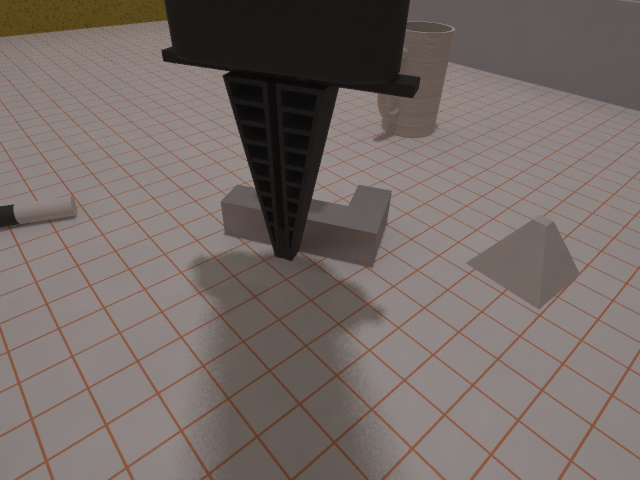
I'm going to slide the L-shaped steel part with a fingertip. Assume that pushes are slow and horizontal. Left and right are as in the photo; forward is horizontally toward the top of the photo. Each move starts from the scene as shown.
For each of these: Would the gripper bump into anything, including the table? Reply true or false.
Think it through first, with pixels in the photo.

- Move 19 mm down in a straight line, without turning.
Path of the gripper's tip: (287, 253) to (287, 275)
Height above the table: 25 mm to 6 mm
Nothing is in the way.
Answer: false

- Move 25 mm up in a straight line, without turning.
Path of the gripper's tip: (287, 253) to (286, 223)
Height above the table: 25 mm to 50 mm
Nothing is in the way.
Answer: false
